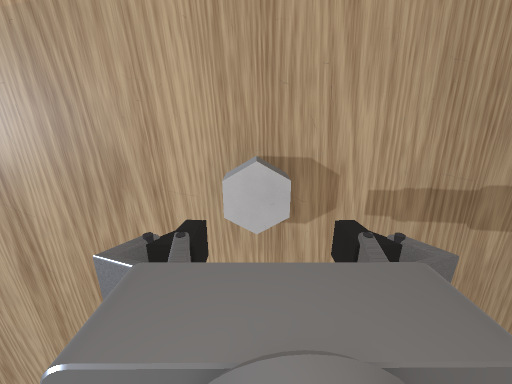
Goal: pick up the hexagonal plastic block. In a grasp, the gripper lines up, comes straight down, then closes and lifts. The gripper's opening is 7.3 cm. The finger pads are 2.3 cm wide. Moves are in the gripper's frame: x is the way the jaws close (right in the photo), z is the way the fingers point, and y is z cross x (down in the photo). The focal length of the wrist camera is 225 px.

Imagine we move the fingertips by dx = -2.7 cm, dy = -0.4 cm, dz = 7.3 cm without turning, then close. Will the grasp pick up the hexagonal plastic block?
No.

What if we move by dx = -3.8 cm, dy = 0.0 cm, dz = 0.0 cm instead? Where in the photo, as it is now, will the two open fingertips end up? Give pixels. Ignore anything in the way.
(141, 237) and (267, 237)

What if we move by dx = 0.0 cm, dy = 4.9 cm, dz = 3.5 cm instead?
(219, 269) and (311, 269)

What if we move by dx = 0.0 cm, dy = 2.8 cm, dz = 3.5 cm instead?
(218, 246) and (313, 246)

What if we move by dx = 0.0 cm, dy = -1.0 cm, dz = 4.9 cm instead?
(219, 194) and (313, 194)

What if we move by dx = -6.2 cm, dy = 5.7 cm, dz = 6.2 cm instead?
(157, 259) and (236, 259)

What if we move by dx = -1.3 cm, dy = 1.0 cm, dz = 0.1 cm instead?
(187, 251) and (309, 251)

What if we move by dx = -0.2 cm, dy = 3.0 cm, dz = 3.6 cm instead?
(216, 249) and (310, 249)

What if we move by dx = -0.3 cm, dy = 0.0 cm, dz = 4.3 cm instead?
(214, 209) and (309, 209)
